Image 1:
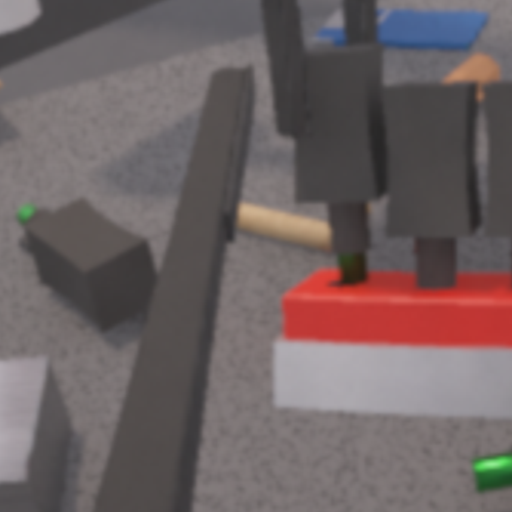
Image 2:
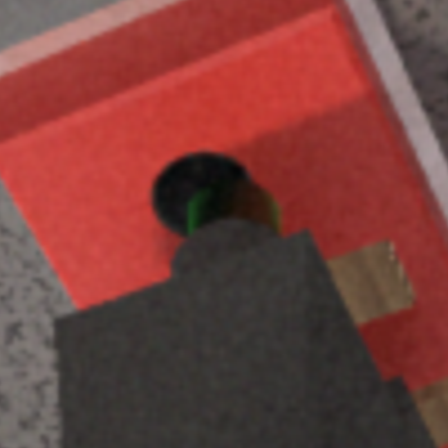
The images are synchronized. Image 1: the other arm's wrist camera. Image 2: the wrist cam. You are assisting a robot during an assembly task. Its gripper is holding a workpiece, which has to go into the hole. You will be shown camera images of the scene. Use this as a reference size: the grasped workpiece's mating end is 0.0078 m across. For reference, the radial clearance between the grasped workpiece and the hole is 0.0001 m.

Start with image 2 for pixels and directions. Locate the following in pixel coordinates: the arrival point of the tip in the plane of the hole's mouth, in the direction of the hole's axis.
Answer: (233, 213)
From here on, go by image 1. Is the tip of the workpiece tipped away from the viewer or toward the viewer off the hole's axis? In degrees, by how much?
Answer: 3 degrees away
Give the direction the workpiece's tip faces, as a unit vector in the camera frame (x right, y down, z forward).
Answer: [0.08, 1.00, 0.04]
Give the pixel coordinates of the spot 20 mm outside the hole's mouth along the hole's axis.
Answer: (340, 206)
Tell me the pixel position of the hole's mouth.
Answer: (342, 283)
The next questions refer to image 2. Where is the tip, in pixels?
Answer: (234, 216)
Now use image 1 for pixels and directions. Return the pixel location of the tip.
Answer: (354, 281)
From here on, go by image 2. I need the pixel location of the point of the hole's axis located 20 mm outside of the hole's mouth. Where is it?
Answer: (222, 338)
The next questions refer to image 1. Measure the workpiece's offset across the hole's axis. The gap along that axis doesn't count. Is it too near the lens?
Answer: No
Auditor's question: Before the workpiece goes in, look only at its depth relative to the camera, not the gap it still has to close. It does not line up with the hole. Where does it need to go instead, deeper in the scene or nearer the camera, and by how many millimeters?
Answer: Nearer the camera, 0.8 mm
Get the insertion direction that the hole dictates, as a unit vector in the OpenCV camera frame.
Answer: [0.03, 1.00, -0.02]
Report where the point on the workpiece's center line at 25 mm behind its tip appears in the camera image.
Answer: (345, 185)
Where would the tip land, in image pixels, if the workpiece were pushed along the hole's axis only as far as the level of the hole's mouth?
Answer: (354, 282)
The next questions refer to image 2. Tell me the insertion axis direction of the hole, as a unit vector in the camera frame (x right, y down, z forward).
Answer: [-0.08, -0.60, 0.80]
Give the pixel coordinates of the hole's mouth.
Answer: (203, 195)
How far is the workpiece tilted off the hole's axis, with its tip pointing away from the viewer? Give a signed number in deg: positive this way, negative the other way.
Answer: 1
